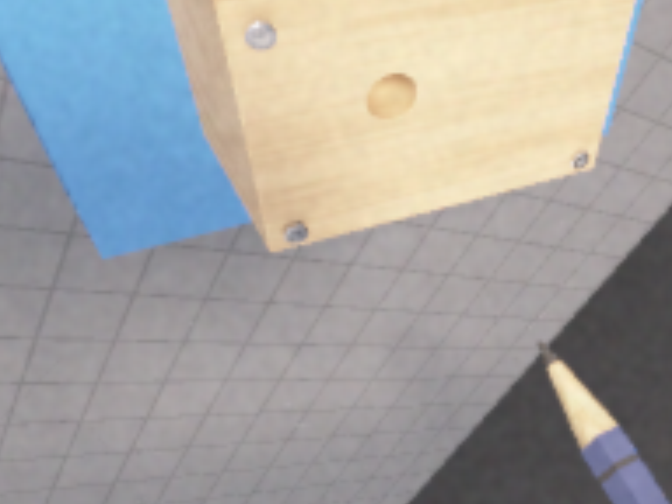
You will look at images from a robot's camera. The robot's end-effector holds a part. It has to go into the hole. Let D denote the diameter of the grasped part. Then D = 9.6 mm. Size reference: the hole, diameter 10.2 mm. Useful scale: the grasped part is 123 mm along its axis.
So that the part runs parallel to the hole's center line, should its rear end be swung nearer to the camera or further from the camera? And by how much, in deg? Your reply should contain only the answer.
2 deg nearer

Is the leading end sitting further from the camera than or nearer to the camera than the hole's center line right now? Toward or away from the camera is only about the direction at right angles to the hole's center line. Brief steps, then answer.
Leading end at [539, 342], hole at [393, 98]
Gap along the axis ≈ 56.8 mm
Pushed straight in, it lands at [390, 86]
Its miss has a component of 11.8 px nearer to the camera
Scale that way ≈ 4.19 px/mm
Offset = 11.8 / 4.19 = 2.8 mm
=> Nearer

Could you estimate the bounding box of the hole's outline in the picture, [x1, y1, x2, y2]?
[367, 75, 418, 120]

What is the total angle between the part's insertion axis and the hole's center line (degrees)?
3
